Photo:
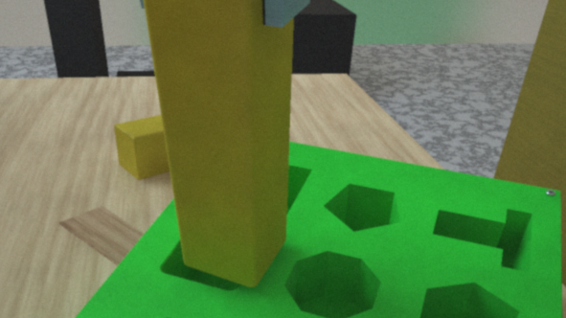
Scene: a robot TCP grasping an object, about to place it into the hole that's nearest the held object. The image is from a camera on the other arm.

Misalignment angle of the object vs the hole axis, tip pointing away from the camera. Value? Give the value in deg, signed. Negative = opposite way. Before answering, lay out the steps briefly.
Tip at (236, 251)
50 mm back along its center line: (231, 164)
If it were straight, that would be at (228, 163)
The difference has a component of 1.0 px nearer to the camera
At about 1.35 px/mm, that's 1.0 / 1.35 = 0.7 mm
Its back end leans asin(0.7 / 50) = 1° that way, so its tip points further from the camera
=> 1
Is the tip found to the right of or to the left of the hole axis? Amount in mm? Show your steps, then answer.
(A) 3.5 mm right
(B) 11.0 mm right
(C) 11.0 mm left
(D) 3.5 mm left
Tip at (236, 251), hole at (213, 253)
Gap along the axis ≈ 4.0 mm
Pushed straight in, it lands at (236, 257)
Its miss has a component of 22.5 px to the right
Scale that way ≈ 2.05 px/mm
Offset = 22.5 / 2.05 = 11.0 mm
=> B
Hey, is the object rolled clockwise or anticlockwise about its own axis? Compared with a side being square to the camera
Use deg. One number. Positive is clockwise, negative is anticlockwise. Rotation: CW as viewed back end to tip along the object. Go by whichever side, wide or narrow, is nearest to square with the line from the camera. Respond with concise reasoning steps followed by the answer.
Across its tip, its midline runs from (203, 240) to (270, 262)
Square to the camera, that would run from (198, 253) to (273, 249)
So it's rolled about 29° clockwise
=> 29
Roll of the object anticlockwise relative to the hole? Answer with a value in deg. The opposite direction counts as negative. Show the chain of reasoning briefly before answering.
Across its tip, its midline runs from (203, 240) to (270, 262)
Matched to the hole, that would run from (202, 242) to (271, 260)
So it's rolled about 4° clockwise
=> -4
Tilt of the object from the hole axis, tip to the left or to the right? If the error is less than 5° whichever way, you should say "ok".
ok
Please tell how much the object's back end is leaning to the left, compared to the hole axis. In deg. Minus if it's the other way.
-1
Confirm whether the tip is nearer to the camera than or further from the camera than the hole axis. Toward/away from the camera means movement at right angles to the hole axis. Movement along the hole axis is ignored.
nearer
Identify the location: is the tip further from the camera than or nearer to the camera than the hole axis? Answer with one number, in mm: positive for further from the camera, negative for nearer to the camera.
-4.6
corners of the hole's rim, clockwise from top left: (195, 220), (265, 237), (234, 291), (158, 270)
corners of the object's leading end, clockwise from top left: (220, 219), (285, 238), (253, 288), (184, 264)
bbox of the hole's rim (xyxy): [158, 220, 265, 291]
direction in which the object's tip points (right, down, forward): [0.00, 0.71, 0.70]
